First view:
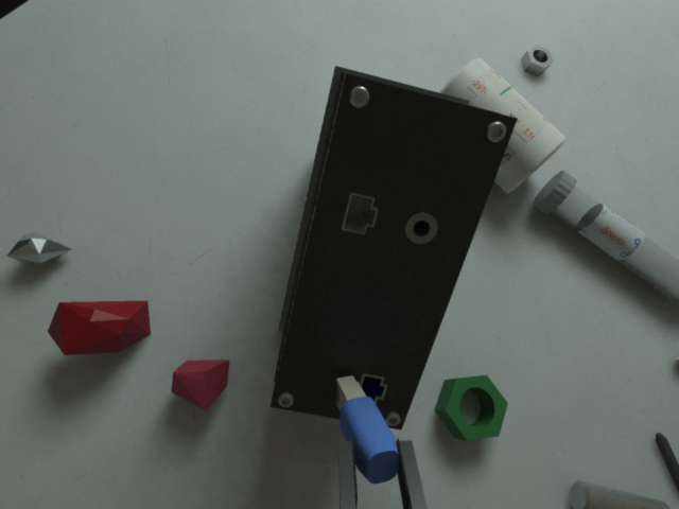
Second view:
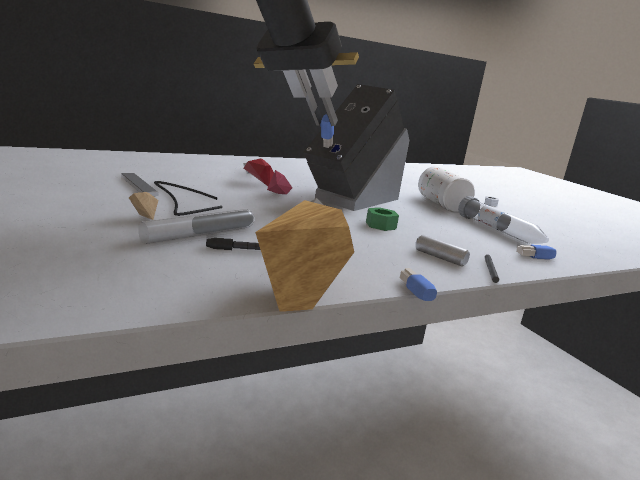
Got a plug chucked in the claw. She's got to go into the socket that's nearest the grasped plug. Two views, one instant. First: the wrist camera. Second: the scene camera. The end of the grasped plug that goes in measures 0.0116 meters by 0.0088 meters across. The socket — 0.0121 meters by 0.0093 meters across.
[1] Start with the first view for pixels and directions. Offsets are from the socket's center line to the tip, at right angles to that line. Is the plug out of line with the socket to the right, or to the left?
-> left
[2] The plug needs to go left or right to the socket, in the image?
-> Right
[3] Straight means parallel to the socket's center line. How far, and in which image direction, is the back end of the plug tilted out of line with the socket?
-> 16° to the right
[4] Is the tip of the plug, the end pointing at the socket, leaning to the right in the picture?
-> No
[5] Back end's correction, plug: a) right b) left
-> b
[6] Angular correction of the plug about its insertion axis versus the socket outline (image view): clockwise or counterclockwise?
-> clockwise
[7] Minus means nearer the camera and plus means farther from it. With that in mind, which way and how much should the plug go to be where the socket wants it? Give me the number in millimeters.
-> +4 mm
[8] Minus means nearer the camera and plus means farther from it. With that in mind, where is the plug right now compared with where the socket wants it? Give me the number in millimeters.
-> -4 mm
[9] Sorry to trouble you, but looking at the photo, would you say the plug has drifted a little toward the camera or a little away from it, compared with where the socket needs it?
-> toward
